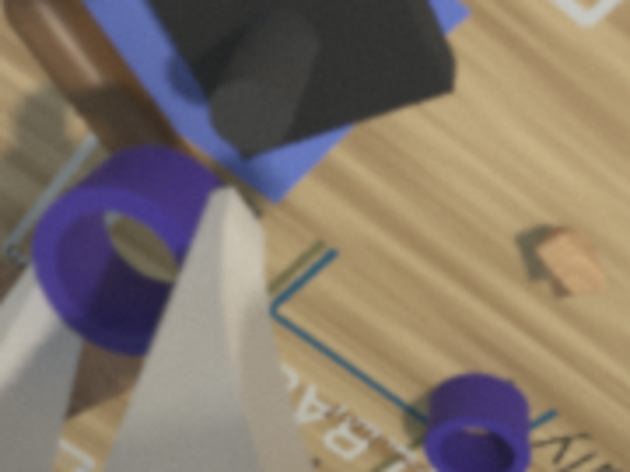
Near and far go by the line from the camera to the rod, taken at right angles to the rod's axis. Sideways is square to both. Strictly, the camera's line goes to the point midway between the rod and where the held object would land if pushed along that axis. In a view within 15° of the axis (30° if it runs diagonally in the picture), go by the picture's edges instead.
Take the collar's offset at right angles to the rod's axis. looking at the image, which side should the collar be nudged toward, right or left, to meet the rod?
right
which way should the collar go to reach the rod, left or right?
right
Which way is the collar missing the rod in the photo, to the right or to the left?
It's missing it to the left.
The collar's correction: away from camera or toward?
Toward the camera.
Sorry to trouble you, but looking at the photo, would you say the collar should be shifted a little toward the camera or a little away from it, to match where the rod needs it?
toward
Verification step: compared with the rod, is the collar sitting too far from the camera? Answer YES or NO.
YES
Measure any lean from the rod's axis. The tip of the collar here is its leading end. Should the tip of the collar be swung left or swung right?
It should be swung left.
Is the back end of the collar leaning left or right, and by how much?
Left, 9°
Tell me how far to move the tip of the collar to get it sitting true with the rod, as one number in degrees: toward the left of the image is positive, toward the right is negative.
9°
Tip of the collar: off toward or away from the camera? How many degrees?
Away, 8°
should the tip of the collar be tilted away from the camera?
no
